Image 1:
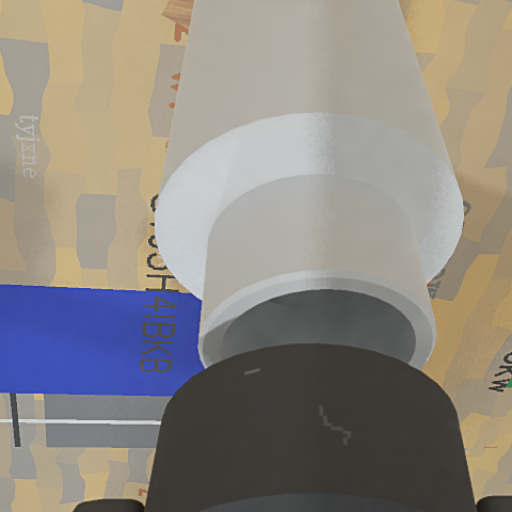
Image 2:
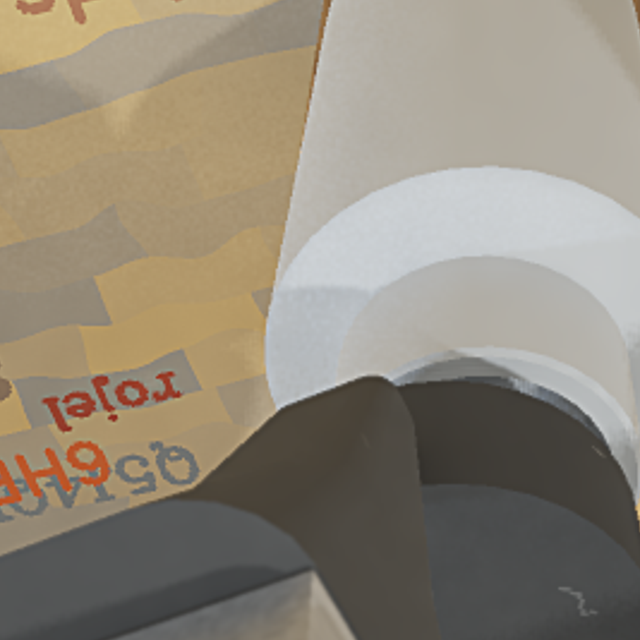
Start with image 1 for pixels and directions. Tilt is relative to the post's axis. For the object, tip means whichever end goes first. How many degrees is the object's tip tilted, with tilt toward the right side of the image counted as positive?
2.5°
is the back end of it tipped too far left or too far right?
left
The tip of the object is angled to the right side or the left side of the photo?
It is angled to the right side.
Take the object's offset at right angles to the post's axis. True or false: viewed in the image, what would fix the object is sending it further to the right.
True
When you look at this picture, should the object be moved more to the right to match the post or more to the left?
right
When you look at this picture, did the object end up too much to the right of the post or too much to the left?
left
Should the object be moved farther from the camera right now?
No
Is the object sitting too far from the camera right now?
Yes
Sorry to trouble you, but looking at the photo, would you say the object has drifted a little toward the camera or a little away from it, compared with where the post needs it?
away
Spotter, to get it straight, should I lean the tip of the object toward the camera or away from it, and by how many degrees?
Toward the camera, 3.7°
